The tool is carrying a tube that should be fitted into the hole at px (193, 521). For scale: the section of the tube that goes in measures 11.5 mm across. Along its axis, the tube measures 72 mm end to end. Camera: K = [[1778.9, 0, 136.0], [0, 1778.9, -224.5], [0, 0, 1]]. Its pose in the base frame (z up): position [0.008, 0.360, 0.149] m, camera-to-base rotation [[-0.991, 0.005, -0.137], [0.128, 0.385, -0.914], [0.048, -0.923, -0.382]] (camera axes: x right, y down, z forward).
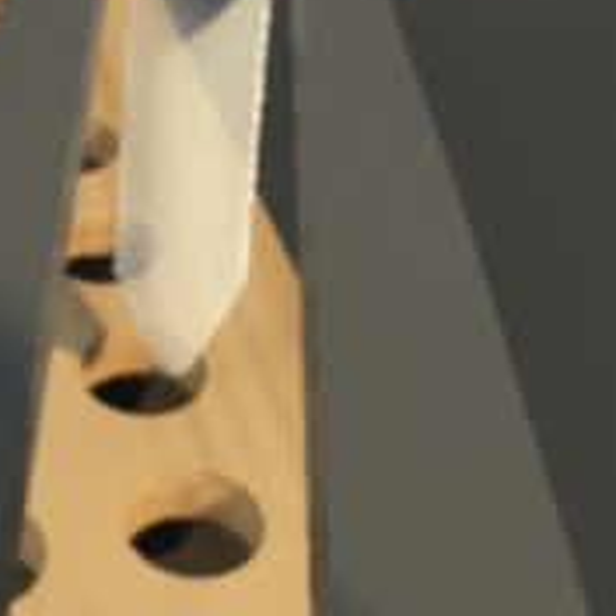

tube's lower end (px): (173, 363)
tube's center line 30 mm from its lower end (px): (193, 83)
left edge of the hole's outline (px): (121, 514)
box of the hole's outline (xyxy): [121, 467, 265, 579]
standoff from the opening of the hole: 5.0 mm
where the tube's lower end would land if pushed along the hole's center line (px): (170, 405)
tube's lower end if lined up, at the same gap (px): (196, 476)
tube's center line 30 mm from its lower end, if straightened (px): (193, 83)
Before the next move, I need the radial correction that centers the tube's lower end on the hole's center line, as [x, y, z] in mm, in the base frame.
[0.1, 14.0, 0.0]
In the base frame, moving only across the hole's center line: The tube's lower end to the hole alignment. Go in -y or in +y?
+y
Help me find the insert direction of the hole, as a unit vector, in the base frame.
[0.00, 0.00, -1.00]
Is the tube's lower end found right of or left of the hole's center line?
left
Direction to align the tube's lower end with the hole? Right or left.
right
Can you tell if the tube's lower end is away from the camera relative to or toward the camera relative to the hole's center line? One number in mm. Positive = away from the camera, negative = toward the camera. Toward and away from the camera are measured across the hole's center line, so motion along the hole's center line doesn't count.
13.7
